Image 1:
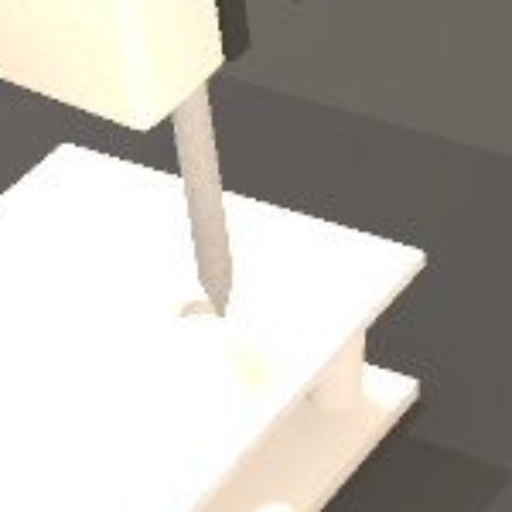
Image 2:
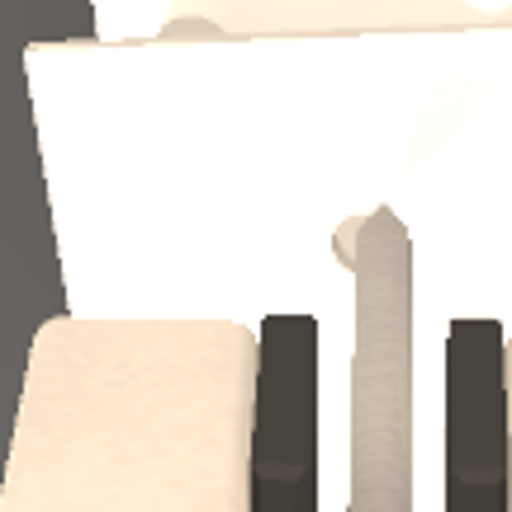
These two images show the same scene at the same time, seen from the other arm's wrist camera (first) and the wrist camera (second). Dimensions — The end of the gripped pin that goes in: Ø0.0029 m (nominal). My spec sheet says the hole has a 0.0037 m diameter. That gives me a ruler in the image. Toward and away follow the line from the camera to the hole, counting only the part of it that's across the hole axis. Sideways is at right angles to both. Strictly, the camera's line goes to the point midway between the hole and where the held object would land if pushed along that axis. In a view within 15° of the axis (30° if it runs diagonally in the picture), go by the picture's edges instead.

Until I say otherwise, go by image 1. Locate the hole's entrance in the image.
(202, 309)
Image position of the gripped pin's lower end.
(222, 316)
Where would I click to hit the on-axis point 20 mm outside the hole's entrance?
(202, 100)
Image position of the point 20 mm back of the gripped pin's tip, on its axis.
(192, 126)
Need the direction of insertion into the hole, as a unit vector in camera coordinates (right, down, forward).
[0.03, 0.85, 0.52]
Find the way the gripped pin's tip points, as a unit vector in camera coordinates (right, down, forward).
[0.16, 0.77, 0.62]
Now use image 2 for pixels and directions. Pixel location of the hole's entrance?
(363, 246)
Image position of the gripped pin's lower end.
(384, 206)
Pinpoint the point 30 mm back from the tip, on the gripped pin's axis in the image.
(380, 469)
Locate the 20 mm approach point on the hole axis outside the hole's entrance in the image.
(287, 405)
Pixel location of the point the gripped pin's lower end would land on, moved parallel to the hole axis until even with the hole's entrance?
(388, 196)
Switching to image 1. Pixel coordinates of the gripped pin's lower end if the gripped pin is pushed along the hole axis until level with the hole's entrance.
(222, 329)
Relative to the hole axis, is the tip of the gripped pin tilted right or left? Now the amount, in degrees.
right, 7 degrees
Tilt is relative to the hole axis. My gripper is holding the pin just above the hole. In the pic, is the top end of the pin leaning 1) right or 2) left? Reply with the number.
2
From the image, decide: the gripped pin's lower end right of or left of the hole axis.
right
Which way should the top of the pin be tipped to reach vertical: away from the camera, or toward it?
away
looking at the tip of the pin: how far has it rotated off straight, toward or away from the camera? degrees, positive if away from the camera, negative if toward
+8°
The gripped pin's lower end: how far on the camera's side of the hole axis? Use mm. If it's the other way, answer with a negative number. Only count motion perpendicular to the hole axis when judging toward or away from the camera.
2.9
